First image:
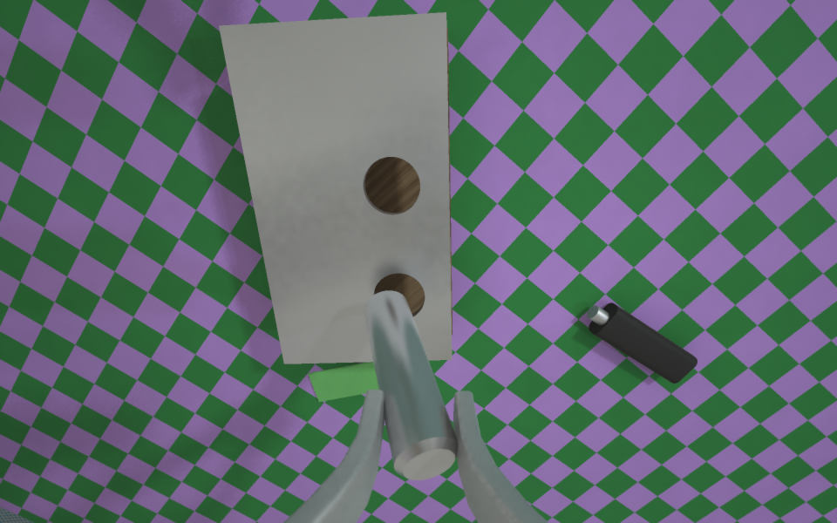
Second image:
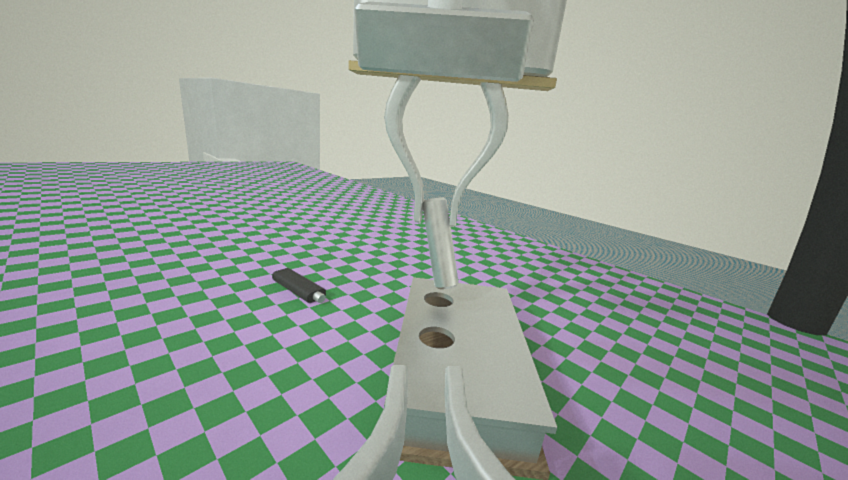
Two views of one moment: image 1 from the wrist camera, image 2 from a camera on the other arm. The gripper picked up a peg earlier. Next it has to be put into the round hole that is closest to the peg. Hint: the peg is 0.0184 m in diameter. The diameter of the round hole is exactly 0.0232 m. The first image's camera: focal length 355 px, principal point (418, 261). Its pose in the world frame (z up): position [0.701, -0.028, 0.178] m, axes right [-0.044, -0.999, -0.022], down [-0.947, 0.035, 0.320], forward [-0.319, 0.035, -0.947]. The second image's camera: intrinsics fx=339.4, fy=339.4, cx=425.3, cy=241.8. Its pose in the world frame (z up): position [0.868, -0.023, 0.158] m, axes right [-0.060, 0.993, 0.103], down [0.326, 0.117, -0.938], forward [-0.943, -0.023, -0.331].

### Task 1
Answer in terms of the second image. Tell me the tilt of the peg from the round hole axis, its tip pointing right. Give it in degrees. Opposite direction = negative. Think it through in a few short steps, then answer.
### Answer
Tip at (446, 287)
50 mm back along its center line: (437, 221)
If it were straight, that would be at (455, 223)
The difference has a component of 18.9 px left
At about 1.38 px/mm, that's 18.9 / 1.38 = 13.7 mm
Its rear end leans asin(13.7 / 50) = 16° that way, so its tip points right
Answer: 16
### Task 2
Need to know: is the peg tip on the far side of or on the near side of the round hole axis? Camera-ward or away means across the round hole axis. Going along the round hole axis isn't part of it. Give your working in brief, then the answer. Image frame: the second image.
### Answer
The second image: tip at (446, 287), round hole at (438, 299)
The first image: tip at (385, 305), round hole at (399, 297)
Let g be the gap along the axis, d the offset away from the second image's camera, and s the offset to the right in the second image
s ≈ 4.9 mm
In the second image it looks 9.9 mm out along the axis: 0.88 g + 0.48 d - 0.01 s = 9.9
In the first image it looks 4.2 mm out along the axis: 0.42 g + 0.89 d + 0.15 s = 4.2
Solving: g = 12.4 mm, d = -1.9 mm
Answer: near side
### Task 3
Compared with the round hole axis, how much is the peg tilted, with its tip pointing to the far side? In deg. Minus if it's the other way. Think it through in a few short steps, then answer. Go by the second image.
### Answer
If it were straight, the peg would be seen about 64° from end-on
It's seen about 79° from end-on
Its rear end leans 79 - 64 = 15° to the far side, so its tip points to the near side
Answer: -15
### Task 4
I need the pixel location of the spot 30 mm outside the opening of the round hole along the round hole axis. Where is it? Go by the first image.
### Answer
(393, 331)
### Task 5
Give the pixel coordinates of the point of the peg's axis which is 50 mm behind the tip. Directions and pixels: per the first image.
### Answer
(414, 410)
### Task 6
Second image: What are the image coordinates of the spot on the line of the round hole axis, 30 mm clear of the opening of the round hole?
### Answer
(443, 263)
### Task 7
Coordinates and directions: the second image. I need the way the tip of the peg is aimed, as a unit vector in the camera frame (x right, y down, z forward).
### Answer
[0.15, 0.99, 0.06]
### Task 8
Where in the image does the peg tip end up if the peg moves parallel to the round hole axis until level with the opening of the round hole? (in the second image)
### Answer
(444, 301)
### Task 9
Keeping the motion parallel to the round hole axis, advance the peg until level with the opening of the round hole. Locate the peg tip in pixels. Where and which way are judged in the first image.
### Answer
(388, 293)
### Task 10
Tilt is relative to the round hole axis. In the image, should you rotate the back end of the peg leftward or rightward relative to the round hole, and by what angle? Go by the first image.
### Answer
Leftward, 19°
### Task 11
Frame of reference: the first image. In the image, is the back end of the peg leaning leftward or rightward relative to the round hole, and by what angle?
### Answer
Rightward, 19°
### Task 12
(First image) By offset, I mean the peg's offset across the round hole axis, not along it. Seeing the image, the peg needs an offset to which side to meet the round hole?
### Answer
The right
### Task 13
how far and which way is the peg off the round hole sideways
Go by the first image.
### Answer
5.2 mm left
